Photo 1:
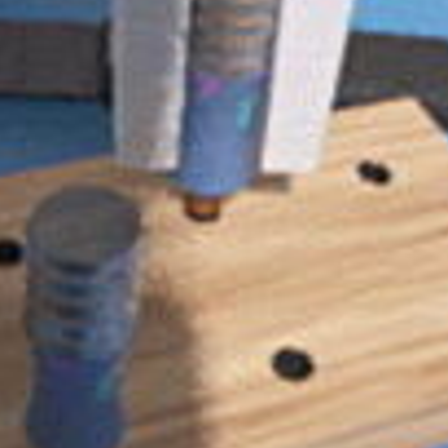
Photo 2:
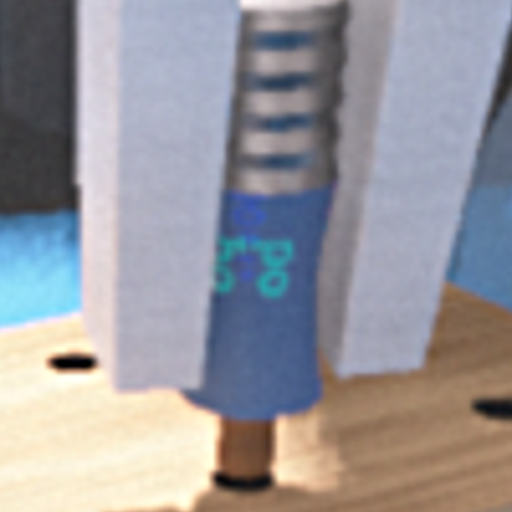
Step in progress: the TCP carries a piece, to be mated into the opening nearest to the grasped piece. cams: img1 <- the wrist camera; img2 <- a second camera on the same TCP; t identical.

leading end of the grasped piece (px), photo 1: (202, 203)
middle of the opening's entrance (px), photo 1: (201, 209)
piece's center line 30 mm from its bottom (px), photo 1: (230, 13)
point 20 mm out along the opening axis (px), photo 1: (219, 90)
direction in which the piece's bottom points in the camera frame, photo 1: [-0.01, 0.68, 0.73]
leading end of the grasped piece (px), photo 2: (244, 464)
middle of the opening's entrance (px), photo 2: (242, 477)
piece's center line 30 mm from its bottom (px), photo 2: (266, 98)
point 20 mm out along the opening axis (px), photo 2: (257, 245)
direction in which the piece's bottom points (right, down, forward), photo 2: [0.03, 0.87, 0.49]
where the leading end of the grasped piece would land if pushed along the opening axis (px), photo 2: (243, 477)
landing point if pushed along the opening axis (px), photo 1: (201, 210)
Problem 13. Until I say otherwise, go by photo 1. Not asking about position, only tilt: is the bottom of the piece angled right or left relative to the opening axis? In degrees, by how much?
0 degrees
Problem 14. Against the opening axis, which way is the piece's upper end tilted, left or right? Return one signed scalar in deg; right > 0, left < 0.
0
